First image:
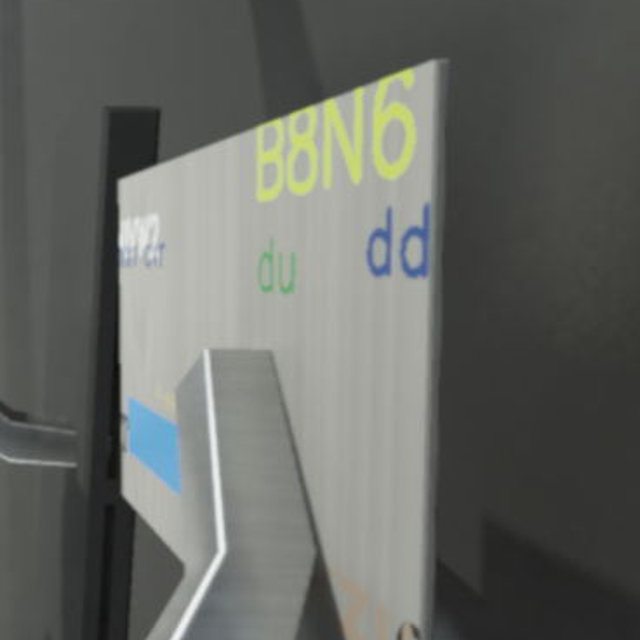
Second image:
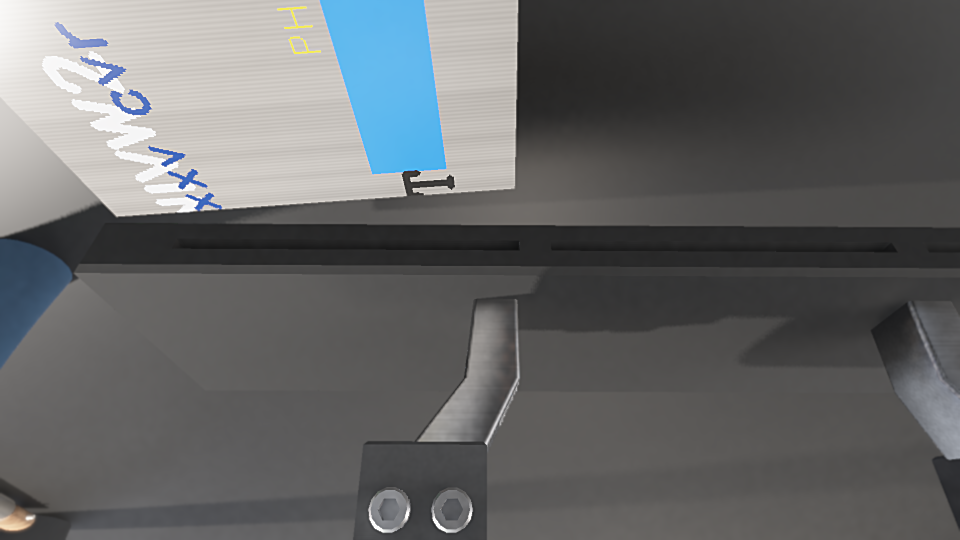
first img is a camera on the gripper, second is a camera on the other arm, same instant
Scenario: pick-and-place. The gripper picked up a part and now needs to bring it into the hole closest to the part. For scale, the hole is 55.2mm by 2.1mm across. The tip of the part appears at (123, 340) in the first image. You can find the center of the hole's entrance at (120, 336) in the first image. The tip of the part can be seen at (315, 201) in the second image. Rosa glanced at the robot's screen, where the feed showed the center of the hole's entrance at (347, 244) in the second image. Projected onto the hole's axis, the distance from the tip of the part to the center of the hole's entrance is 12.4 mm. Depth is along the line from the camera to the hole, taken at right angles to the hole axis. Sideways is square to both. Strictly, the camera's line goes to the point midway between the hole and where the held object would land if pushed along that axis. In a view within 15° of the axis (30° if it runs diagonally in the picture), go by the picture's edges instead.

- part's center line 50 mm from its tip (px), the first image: (234, 382)
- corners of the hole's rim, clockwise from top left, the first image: (122, 187), (134, 187), (117, 478), (106, 477)
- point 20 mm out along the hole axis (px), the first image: (152, 354)
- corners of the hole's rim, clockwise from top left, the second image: (178, 238), (517, 240), (518, 250), (173, 248)
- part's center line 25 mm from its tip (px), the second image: (230, 14)
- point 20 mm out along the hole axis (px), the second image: (313, 143)
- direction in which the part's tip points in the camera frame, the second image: [0.05, 0.58, 0.81]
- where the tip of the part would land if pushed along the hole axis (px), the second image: (337, 257)
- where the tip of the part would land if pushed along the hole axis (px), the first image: (105, 330)
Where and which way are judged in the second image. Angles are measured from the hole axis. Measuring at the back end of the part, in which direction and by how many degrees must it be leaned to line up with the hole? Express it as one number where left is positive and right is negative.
-3°
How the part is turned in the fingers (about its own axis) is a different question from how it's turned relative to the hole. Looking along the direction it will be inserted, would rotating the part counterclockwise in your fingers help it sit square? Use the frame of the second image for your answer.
No
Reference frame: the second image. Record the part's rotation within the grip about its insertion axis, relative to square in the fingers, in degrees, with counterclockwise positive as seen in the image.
+3°
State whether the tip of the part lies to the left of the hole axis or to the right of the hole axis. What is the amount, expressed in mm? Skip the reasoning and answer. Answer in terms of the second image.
left, 2.1 mm
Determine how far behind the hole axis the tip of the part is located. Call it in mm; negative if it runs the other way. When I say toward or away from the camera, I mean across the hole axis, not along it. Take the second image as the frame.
-2.1
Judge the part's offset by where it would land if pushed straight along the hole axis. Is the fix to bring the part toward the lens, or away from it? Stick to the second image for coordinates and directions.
Away from the lens, 2.1 mm.
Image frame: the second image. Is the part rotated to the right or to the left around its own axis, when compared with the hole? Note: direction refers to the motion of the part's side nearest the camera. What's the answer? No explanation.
right
